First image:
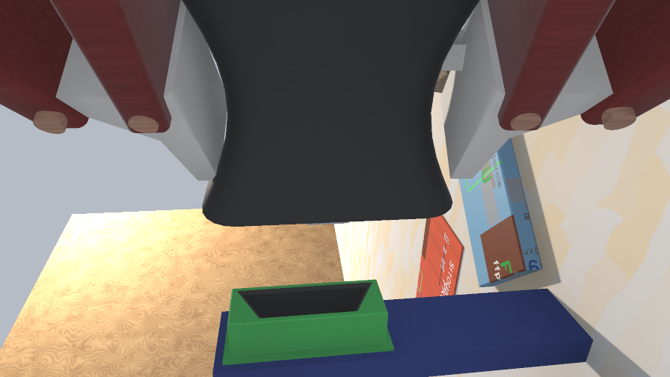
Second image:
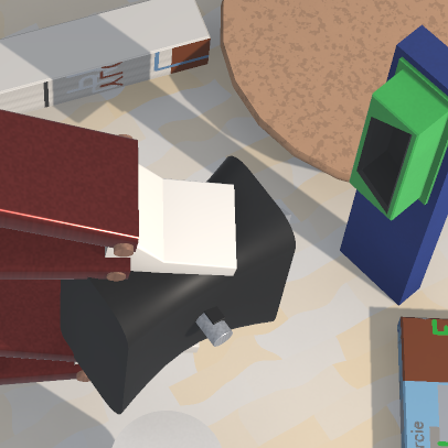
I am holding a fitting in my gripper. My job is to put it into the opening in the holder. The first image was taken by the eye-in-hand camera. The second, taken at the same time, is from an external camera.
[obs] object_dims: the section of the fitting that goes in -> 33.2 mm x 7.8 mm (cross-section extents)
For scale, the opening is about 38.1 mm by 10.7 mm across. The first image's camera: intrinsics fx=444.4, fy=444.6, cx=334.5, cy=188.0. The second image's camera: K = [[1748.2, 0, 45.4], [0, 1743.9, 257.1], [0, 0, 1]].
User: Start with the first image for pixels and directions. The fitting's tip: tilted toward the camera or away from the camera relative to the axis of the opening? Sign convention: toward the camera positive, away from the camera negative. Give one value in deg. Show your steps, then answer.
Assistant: If it were straight, the fitting would be seen about 61° from end-on
It's seen about 53° from end-on
Its back end leans 61 - 53 = 8° toward the camera, so its tip points away from the camera
=> -8

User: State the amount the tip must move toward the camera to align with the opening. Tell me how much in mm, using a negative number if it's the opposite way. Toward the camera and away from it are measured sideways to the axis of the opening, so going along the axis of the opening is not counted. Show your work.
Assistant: The first image: tip at (327, 220), opening at (307, 299)
The second image: tip at (284, 222), opening at (381, 160)
Let g be the gap along the axis, d the offset away from the first image's camera, and s the offset to the right in the first image
s ≈ 5.4 mm
In the first image it looks 19.6 mm out along the axis: 0.78 g + 0.63 d - 0.02 s = 19.6
In the second image it looks -3.3 mm across the axis (down is positive): 0.98 d + 0.21 s = -3.3
Solving: g = 28.9 mm, d = -4.5 mm
=> -4.5

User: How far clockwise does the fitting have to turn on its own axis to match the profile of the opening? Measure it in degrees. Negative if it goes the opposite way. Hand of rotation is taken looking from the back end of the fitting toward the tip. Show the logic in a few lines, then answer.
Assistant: Across its tip, its midline runs from (301, 221) to (352, 219)
Matched to the opening, that would run from (301, 221) to (352, 218)
So it's rolled about 1° clockwise
=> -1
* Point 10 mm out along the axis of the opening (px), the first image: (307, 271)
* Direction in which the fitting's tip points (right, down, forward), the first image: [-0.02, 0.84, 0.54]
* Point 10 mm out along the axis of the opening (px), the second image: (353, 182)
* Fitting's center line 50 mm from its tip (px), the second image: (122, 318)
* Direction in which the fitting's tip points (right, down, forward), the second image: [0.84, -0.49, 0.24]
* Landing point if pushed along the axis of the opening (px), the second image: (364, 157)
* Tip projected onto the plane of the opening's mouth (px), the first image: (326, 310)
